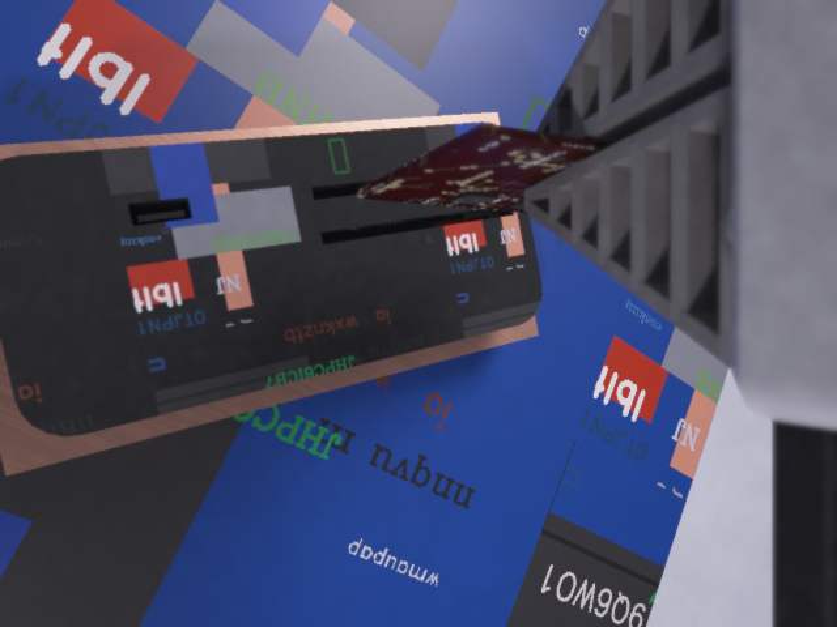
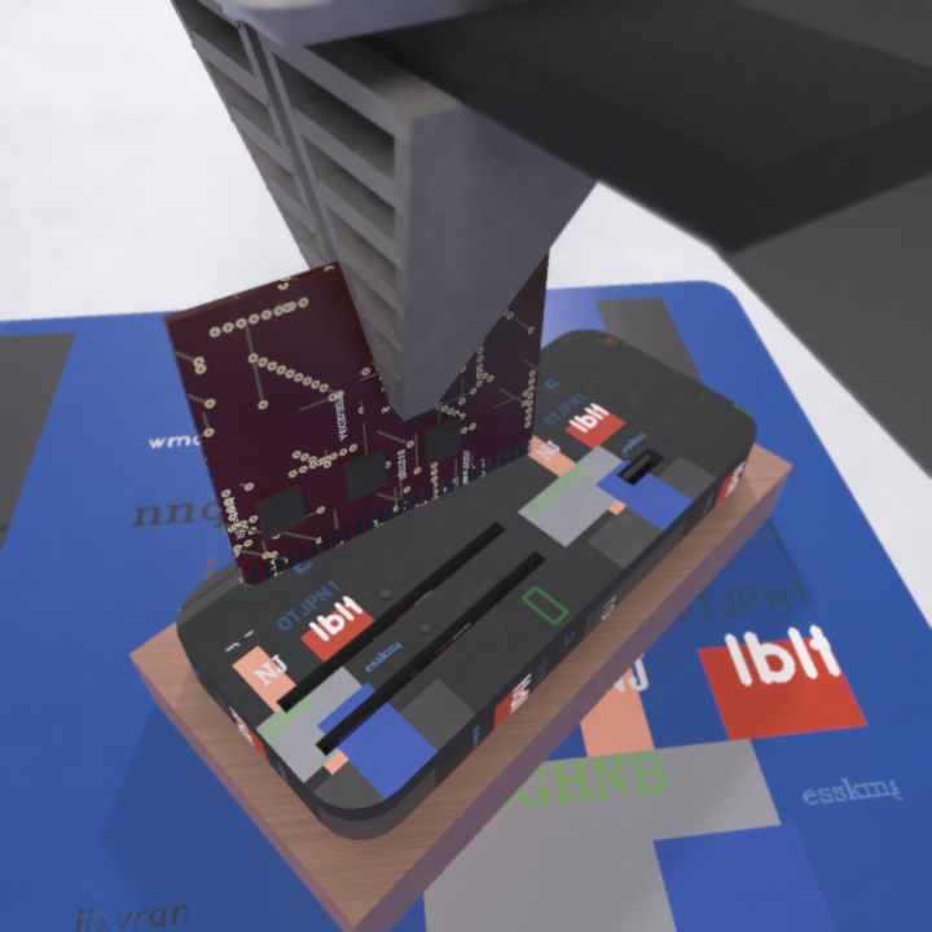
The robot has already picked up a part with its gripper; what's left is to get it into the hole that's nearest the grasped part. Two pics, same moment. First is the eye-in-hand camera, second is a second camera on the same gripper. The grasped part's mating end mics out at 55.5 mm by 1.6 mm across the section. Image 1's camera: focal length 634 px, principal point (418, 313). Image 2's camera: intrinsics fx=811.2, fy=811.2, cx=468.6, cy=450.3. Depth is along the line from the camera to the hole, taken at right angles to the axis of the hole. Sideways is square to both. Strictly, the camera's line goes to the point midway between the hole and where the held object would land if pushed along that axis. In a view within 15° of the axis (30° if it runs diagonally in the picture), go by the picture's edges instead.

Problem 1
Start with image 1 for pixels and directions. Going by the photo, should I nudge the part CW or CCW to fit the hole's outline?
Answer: Nudge it 11.7° CCW.
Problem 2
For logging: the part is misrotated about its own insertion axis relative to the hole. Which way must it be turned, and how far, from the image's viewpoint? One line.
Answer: counterclockwise 11.7 degrees
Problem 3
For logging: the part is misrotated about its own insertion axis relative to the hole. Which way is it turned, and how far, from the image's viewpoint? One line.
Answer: clockwise 11.7 degrees
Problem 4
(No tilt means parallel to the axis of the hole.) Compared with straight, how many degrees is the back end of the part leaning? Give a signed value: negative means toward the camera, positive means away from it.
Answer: -1.9°
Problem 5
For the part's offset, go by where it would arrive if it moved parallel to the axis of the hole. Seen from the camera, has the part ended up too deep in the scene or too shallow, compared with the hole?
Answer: Too shallow
